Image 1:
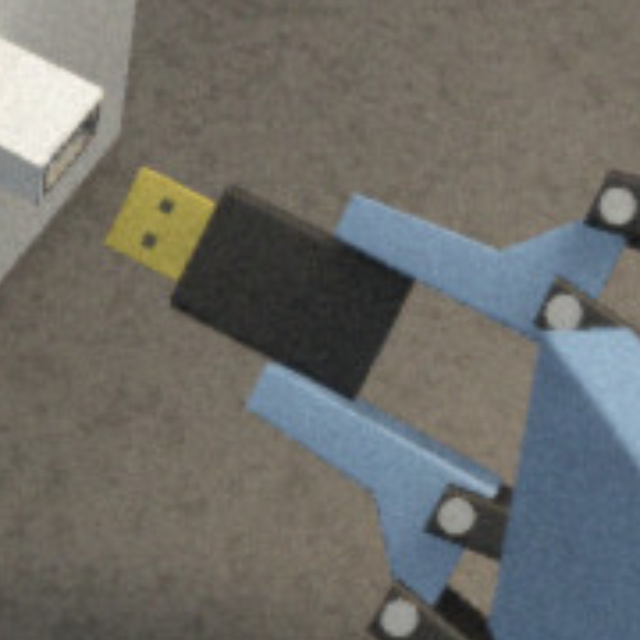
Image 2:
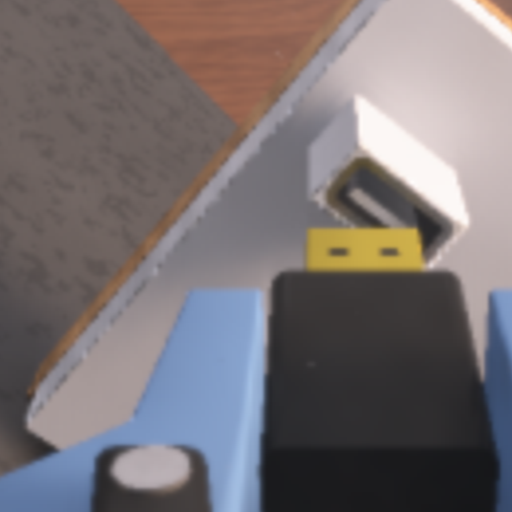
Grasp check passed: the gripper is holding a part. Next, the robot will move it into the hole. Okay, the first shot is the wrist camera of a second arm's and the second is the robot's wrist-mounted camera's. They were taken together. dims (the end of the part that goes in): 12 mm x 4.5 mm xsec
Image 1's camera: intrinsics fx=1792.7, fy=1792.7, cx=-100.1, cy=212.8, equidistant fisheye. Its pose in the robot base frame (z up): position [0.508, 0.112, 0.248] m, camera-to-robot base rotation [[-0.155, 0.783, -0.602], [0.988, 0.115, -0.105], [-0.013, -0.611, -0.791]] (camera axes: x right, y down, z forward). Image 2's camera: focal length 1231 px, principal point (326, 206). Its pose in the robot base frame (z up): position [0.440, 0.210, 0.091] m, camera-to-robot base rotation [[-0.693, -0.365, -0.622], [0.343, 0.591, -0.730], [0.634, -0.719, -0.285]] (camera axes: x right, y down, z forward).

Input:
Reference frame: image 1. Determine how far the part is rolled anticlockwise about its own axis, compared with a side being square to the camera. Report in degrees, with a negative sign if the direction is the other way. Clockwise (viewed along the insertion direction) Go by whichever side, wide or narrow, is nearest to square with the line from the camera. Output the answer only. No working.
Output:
3
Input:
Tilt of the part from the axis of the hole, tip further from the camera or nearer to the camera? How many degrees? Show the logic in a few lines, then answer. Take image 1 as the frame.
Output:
If it were straight, the part would be seen about 75° from end-on
It's seen about 80° from end-on
Its rear end leans 80 - 75 = 5° further from the camera, so its tip points nearer to the camera
Answer: 5° nearer
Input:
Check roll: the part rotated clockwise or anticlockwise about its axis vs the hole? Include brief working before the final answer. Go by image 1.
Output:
Across its tip, its midline runs from (105, 244) to (143, 166)
Matched to the hole, that would run from (104, 235) to (144, 176)
So it's rolled about 39° anticlockwise
Answer: anticlockwise
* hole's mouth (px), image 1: (71, 149)
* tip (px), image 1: (124, 205)
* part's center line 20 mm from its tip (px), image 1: (252, 270)
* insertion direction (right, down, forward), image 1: [-0.82, -0.45, 0.36]
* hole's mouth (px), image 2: (389, 212)
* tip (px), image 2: (361, 246)
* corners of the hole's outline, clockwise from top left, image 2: (362, 163), (445, 228), (416, 260), (332, 196)
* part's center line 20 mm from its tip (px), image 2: (368, 346)
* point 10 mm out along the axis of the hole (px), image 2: (393, 247)
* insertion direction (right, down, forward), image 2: [0.00, -0.37, 0.93]
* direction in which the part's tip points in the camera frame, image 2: [-0.01, -0.44, 0.90]
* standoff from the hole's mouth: 10.8 mm
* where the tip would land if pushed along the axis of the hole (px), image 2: (359, 209)
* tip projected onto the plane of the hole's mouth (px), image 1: (59, 171)
